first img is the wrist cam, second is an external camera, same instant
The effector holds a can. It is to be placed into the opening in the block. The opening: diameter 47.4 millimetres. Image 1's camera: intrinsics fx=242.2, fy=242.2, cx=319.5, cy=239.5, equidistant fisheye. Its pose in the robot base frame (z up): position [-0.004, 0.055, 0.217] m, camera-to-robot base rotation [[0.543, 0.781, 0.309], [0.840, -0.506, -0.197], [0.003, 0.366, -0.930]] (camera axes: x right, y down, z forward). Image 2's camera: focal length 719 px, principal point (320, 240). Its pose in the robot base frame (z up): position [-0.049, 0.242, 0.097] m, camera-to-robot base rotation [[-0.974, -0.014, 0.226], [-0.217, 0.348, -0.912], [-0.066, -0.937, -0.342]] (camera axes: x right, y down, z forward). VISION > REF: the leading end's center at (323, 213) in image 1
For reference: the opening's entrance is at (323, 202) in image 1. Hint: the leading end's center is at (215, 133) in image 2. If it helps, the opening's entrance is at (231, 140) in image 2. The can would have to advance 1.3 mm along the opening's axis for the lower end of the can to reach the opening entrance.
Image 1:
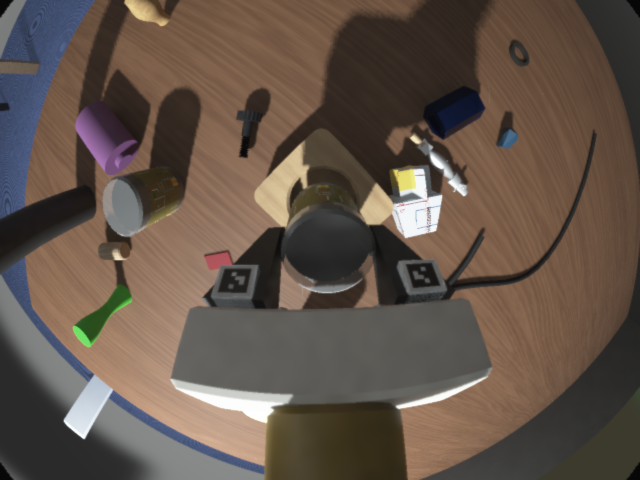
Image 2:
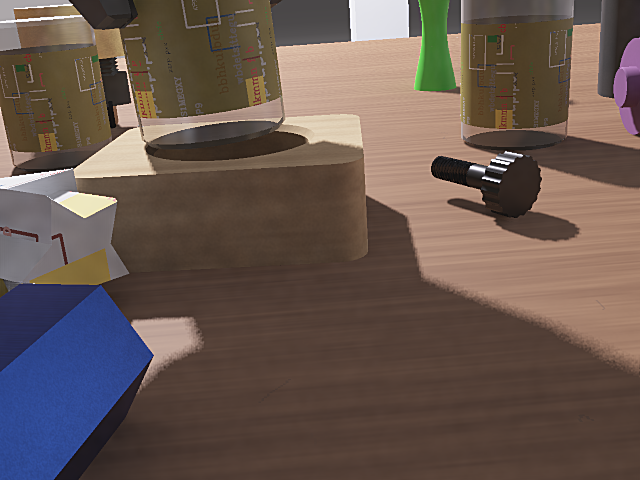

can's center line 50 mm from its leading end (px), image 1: (327, 244)
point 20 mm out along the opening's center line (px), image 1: (323, 209)
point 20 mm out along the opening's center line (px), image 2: (223, 74)
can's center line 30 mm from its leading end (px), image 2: (198, 35)
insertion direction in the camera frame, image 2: [0.07, 0.94, 0.34]
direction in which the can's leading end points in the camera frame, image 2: [0.12, 0.94, 0.33]
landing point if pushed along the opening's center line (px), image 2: (215, 138)
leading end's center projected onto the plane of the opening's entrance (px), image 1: (323, 213)

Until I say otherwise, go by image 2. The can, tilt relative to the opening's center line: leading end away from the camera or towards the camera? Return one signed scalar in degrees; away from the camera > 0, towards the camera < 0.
-1

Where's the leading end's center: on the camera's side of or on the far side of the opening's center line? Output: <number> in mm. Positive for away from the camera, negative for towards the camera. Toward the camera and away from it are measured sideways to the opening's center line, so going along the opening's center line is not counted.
6

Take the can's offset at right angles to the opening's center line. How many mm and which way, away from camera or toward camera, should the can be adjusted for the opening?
6 mm toward the camera.

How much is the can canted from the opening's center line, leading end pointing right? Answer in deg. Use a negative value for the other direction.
3

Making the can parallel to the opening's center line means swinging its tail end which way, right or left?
right
